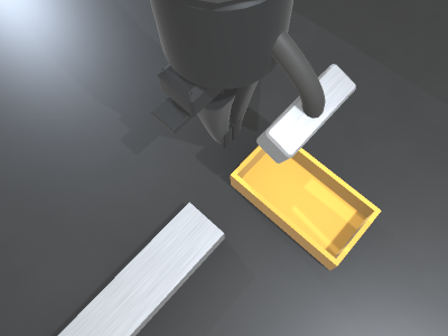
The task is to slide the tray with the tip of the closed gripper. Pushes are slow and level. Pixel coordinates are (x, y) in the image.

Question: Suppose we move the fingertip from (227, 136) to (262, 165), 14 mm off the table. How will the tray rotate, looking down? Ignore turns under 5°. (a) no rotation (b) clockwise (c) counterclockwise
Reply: a
